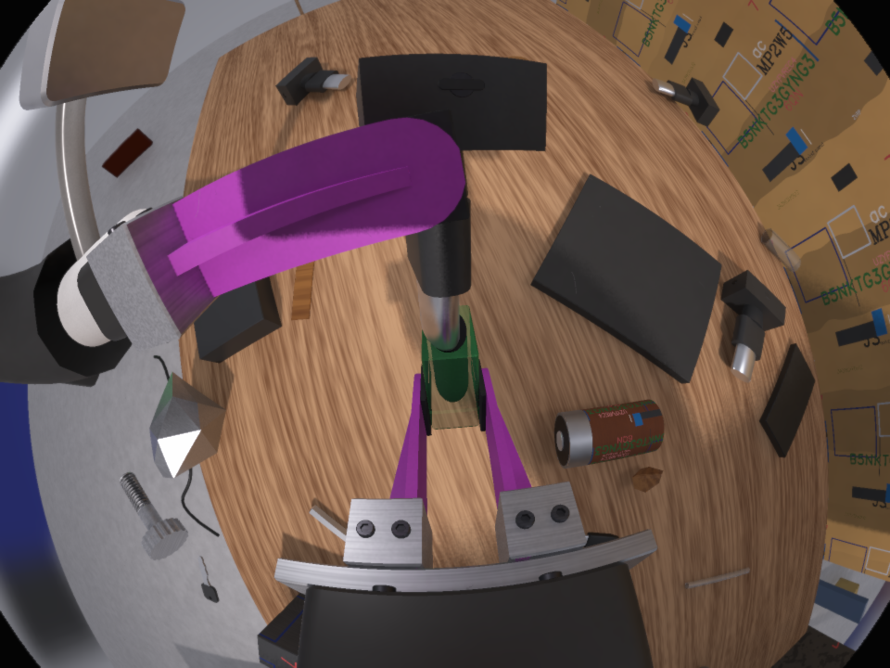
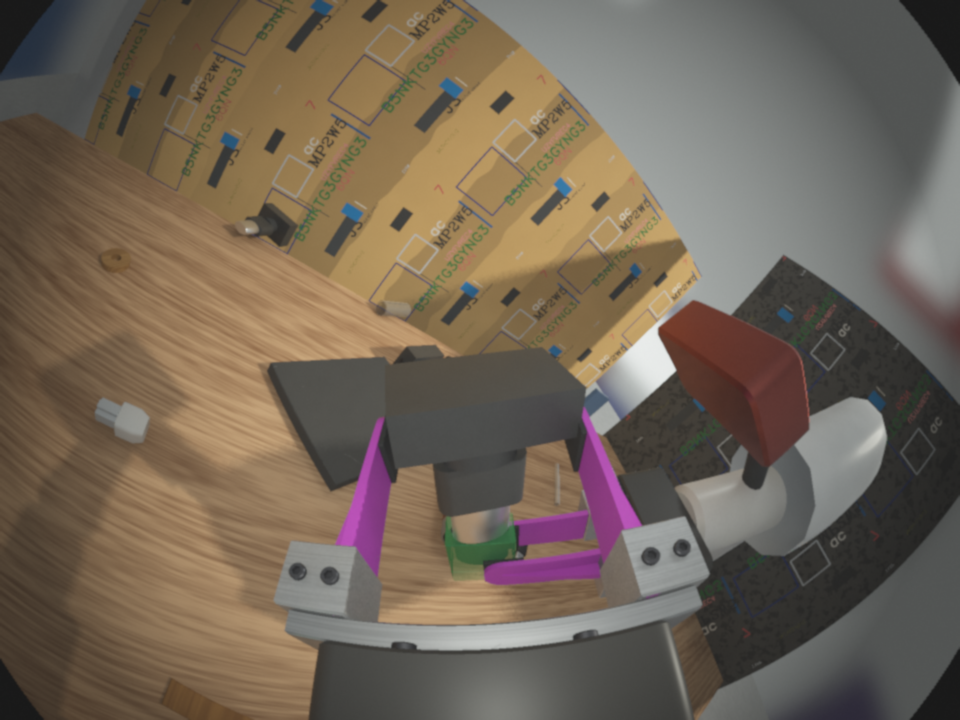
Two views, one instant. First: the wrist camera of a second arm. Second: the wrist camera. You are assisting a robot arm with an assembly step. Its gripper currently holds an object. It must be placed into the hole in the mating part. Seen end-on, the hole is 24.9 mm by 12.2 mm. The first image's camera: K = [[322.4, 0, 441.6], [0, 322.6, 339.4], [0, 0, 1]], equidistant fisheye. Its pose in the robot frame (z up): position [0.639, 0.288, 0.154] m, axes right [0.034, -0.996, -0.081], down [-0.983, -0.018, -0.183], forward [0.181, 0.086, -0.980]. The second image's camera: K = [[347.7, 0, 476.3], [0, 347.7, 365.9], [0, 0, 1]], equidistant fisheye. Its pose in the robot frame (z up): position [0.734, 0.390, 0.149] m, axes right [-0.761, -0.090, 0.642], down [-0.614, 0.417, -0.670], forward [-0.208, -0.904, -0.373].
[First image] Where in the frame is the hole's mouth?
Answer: (447, 328)
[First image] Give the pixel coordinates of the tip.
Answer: (439, 328)
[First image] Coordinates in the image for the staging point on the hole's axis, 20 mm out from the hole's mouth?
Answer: (443, 272)
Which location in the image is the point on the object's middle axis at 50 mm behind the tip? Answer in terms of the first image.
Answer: (430, 168)
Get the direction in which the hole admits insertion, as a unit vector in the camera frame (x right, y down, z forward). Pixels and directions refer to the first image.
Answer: [0.08, 0.81, 0.59]
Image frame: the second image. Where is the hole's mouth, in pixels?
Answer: (479, 528)
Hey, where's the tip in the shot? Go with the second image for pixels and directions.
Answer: (481, 532)
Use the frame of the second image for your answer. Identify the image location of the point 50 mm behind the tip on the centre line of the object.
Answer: (479, 439)
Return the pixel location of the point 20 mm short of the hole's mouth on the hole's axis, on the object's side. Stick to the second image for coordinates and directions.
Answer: (477, 498)
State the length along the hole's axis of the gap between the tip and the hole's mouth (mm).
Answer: 0.7 mm
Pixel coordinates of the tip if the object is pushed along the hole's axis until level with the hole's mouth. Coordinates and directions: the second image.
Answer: (481, 533)
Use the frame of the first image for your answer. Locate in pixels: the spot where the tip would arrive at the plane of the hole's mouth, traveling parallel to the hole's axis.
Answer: (439, 330)
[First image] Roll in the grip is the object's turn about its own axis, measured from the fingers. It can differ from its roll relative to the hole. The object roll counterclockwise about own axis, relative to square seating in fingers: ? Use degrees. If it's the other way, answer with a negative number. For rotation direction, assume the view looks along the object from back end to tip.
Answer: +12.6
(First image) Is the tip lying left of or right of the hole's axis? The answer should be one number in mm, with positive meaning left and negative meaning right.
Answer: +2.6
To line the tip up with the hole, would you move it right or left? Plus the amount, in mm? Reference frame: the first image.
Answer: right, 2.6 mm
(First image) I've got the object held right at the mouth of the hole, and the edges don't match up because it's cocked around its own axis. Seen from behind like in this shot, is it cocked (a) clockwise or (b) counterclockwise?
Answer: b
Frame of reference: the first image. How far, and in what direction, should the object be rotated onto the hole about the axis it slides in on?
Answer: 12.6 degrees clockwise
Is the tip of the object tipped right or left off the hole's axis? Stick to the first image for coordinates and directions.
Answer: left
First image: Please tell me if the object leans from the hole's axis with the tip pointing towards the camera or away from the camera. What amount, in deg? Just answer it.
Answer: away, 2.3°
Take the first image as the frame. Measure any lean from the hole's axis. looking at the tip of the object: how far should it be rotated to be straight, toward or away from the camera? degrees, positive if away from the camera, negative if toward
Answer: -2.3°
